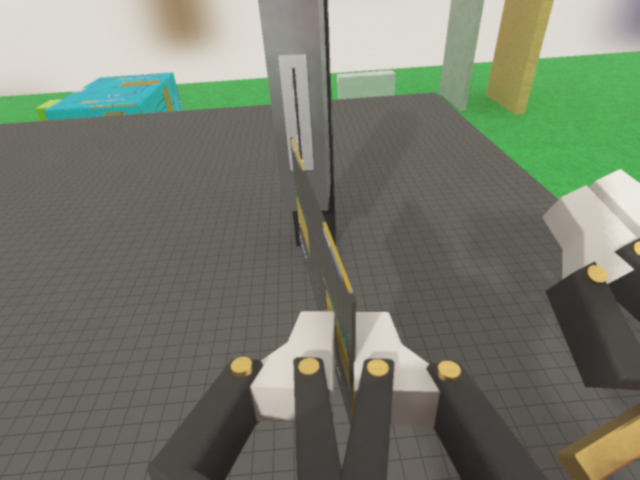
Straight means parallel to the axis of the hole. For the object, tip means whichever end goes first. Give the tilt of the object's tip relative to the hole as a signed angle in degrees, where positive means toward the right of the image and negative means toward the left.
-15°
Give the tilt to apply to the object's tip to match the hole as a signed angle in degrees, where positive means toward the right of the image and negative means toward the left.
+15°
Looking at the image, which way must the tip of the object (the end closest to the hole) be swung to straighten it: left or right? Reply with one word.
right
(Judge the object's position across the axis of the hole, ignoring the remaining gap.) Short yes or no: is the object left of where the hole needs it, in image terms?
No
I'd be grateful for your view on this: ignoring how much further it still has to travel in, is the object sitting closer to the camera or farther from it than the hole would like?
farther
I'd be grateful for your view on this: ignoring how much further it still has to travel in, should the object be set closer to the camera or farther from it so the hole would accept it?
closer
